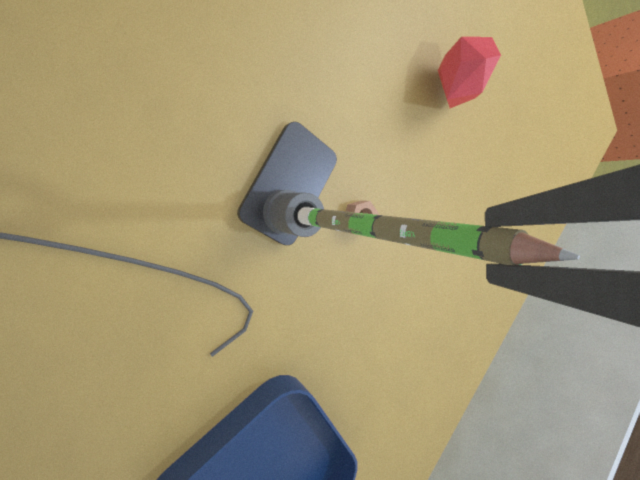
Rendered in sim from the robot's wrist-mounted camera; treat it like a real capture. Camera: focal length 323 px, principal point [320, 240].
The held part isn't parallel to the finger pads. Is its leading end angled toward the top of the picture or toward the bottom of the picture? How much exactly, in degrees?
8° up

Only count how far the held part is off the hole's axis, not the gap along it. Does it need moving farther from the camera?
Yes.

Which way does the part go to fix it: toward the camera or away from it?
Away from the camera, 4.5 mm.

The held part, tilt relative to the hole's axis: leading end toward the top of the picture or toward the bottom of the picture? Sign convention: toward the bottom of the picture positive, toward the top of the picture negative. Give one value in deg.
0

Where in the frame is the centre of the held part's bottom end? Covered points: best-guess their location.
[304, 215]

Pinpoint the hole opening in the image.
[306, 215]

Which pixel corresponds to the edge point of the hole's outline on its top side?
[307, 202]

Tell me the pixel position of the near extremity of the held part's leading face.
[298, 214]

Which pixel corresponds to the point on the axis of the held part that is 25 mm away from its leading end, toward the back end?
[324, 218]

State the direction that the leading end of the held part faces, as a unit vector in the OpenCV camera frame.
[-0.50, -0.13, 0.86]

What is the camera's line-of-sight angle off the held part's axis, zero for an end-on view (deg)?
27

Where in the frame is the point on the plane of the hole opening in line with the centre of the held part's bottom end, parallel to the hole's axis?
[300, 214]
